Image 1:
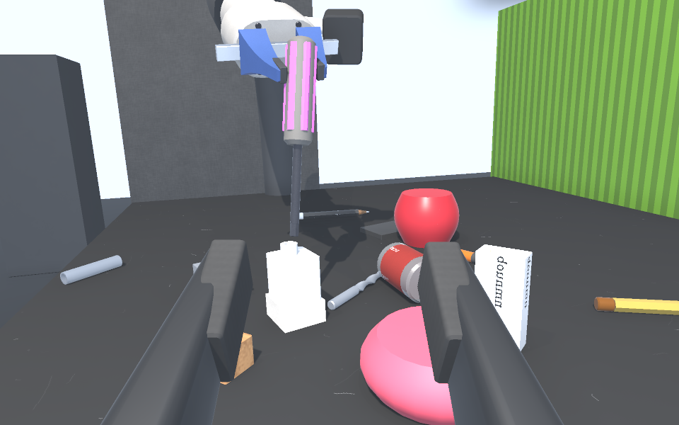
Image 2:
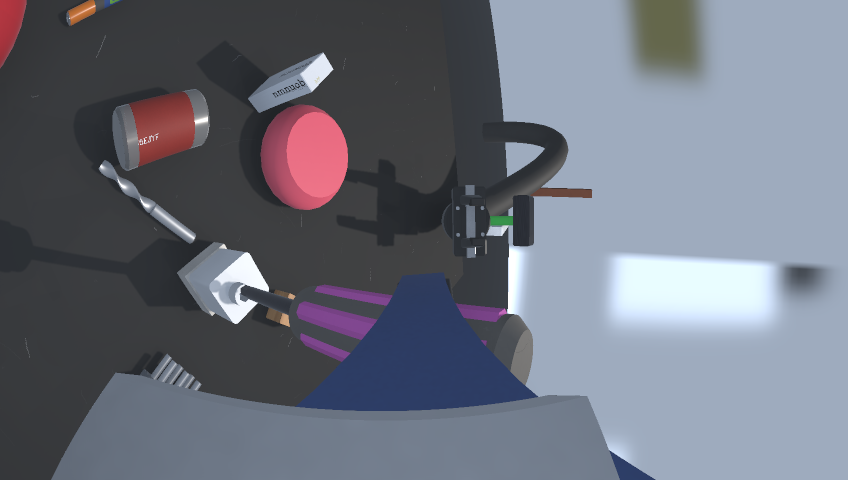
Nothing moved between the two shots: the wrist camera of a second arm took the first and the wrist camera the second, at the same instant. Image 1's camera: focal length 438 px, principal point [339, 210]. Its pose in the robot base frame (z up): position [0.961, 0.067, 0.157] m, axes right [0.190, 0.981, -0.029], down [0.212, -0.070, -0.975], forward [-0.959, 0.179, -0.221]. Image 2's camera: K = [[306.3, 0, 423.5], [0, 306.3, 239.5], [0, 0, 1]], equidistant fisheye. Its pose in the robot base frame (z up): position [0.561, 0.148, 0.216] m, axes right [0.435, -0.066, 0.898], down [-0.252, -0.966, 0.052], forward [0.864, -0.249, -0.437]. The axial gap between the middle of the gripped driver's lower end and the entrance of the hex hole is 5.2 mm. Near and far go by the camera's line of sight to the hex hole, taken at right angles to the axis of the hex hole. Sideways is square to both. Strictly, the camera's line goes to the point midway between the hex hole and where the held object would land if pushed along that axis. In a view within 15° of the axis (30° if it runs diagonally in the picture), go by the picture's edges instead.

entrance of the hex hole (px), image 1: [288, 243]
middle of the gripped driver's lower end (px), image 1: [294, 236]
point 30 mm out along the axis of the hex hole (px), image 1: [286, 205]
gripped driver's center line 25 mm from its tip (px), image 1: [295, 203]
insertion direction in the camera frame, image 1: [0.03, 0.97, 0.22]
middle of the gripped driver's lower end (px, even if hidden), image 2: [245, 290]
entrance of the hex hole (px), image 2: [244, 295]
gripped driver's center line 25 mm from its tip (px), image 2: [262, 297]
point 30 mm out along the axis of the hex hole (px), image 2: [274, 306]
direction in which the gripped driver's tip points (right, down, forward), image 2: [-0.80, 0.01, 0.59]
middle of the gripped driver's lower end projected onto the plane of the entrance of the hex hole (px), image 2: [240, 289]
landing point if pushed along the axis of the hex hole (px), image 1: [294, 242]
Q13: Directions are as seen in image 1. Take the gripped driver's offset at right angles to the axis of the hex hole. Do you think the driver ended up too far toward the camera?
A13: No
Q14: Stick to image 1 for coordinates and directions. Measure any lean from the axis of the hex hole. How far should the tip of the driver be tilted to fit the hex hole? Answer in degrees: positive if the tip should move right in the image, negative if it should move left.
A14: +5.4°
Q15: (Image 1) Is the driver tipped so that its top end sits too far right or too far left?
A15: right
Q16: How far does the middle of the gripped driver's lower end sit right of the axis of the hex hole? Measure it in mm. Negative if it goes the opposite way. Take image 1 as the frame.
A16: 4.3
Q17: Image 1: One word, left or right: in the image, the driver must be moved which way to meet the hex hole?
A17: left
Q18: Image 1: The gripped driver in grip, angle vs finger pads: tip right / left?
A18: left
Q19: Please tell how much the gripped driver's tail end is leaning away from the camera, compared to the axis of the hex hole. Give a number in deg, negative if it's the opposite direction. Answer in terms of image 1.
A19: 9.7
